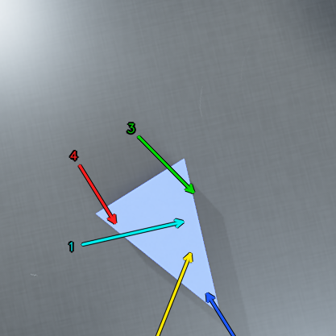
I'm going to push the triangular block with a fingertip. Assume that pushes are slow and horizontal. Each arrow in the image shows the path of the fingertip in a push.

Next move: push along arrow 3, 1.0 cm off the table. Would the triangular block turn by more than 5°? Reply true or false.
true
